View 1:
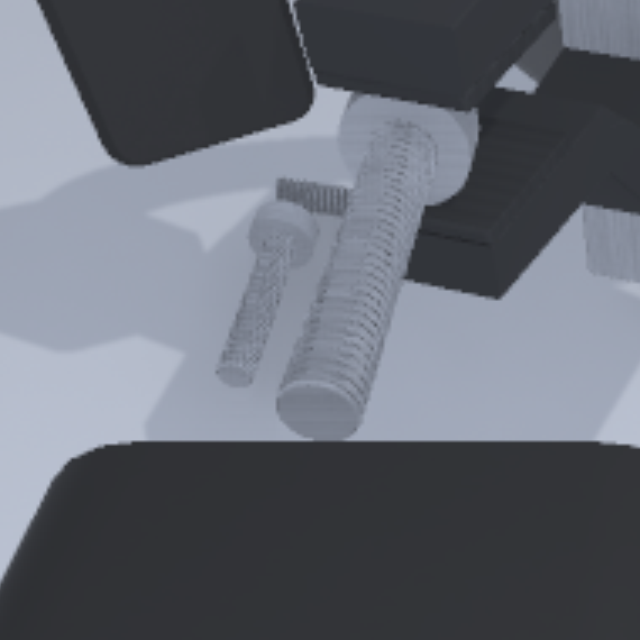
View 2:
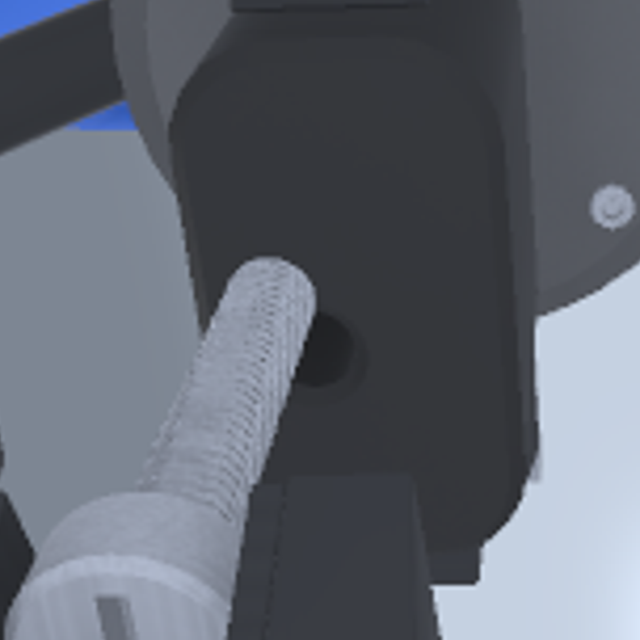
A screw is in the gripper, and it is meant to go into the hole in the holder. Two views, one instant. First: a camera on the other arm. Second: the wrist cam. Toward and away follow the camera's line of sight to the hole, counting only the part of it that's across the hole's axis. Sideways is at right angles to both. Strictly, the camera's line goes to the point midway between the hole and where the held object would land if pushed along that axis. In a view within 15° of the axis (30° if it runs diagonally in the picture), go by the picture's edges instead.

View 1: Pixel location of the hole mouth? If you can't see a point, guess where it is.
(431, 522)

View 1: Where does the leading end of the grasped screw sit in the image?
(317, 414)

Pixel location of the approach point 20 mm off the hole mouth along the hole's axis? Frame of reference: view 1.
(475, 326)

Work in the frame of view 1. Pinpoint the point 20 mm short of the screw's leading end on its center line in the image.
(373, 245)

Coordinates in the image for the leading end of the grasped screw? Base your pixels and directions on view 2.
(272, 296)

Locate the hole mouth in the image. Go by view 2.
(310, 355)

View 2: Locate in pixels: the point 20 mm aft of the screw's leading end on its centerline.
(213, 447)

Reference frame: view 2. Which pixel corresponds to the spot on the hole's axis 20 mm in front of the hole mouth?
(264, 496)

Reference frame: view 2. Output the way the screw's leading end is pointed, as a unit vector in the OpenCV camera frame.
[-0.01, -0.50, 0.87]

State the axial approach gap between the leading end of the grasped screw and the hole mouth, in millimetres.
10.6

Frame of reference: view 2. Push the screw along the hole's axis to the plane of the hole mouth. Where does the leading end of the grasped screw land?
(296, 235)

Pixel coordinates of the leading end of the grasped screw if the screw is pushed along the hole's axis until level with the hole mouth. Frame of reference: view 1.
(281, 524)

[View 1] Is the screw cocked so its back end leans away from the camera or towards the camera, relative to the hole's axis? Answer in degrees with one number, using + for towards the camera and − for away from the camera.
0

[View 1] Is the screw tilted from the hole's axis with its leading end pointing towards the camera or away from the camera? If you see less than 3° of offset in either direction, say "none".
none

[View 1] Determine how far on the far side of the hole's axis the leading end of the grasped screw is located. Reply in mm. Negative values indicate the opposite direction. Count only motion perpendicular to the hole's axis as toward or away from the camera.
3.9

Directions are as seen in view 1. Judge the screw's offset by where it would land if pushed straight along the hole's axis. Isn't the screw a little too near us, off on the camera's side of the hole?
No

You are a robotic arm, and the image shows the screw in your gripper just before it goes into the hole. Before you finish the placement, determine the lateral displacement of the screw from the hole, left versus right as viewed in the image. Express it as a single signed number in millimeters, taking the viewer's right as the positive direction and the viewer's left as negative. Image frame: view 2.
-3.8 mm

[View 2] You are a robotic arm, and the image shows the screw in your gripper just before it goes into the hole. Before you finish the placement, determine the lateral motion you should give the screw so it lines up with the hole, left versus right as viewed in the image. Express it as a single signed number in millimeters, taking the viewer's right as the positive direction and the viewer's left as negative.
+3.8 mm
